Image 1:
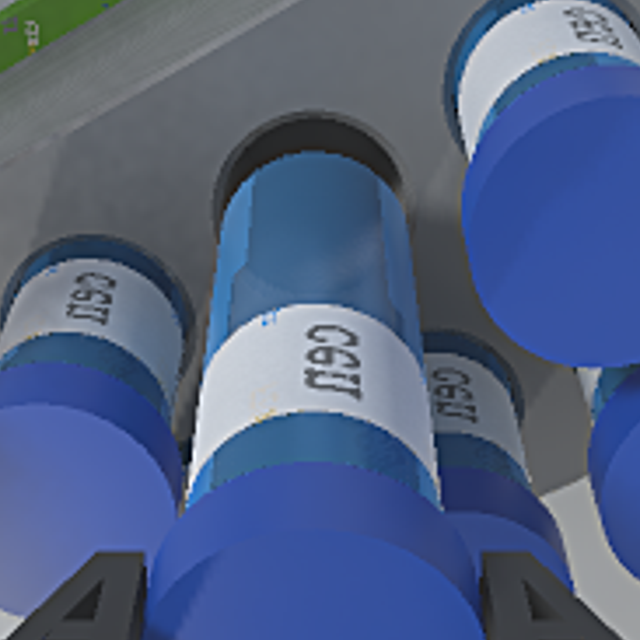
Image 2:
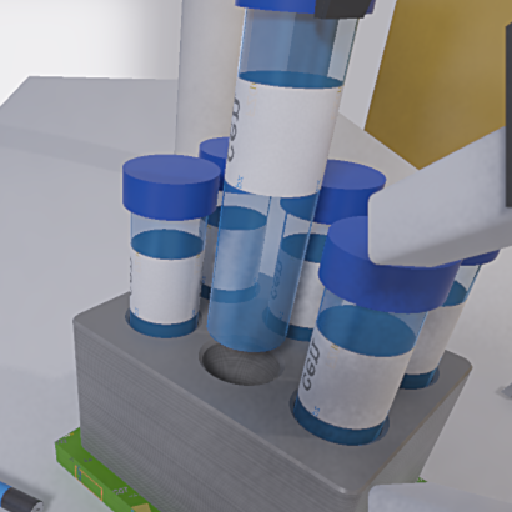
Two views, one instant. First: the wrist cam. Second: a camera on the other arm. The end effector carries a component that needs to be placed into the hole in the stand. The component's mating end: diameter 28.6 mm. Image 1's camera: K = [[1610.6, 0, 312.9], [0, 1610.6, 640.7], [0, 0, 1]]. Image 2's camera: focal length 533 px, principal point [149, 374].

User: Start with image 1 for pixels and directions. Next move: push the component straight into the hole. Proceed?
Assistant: Yes. It's lined up and straight, so guide it straight in.
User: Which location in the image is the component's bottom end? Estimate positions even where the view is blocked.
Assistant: [314, 242]
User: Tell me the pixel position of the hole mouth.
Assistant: [314, 213]
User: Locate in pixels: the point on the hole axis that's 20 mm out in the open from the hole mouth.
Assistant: [314, 262]
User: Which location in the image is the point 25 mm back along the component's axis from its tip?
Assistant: [314, 311]
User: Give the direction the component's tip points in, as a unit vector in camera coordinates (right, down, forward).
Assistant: [0.00, -0.59, 0.81]
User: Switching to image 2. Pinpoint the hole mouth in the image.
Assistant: [241, 358]
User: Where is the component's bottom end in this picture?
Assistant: [245, 331]
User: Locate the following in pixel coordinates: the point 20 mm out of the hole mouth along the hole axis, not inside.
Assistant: [248, 313]
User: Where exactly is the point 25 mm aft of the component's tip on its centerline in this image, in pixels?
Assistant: [256, 269]
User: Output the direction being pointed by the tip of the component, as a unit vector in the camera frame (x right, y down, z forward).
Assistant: [-0.04, 0.79, 0.61]
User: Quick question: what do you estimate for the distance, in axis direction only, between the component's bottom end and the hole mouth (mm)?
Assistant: 12.1
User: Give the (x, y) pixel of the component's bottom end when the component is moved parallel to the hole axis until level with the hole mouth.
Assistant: [241, 358]
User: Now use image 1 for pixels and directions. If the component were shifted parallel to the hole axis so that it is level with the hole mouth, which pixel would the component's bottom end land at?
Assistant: [314, 213]
